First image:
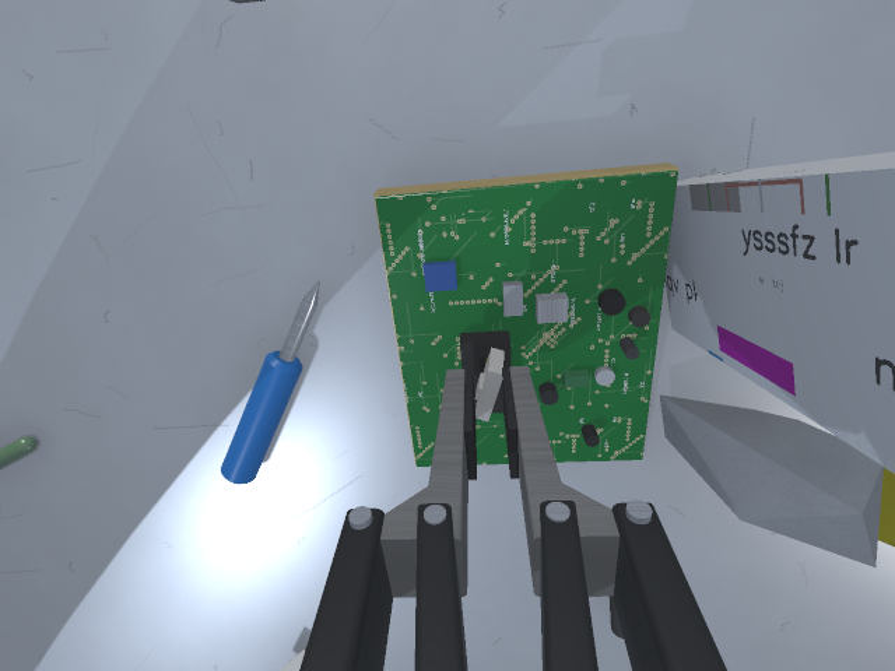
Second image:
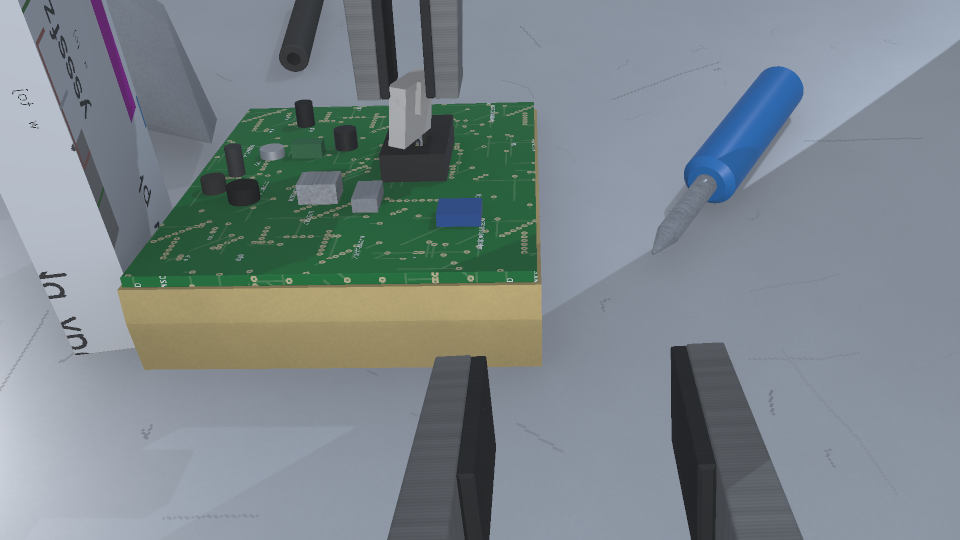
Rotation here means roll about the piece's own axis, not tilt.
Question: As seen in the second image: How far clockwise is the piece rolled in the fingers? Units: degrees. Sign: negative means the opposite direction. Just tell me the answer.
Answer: 17.7

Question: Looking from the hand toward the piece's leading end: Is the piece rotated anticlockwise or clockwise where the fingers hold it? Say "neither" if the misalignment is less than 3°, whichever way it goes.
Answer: Clockwise

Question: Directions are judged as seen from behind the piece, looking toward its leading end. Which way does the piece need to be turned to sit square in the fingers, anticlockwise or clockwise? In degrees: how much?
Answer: Anticlockwise, 17.7°

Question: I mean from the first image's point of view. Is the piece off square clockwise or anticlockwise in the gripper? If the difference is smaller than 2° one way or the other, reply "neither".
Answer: Clockwise
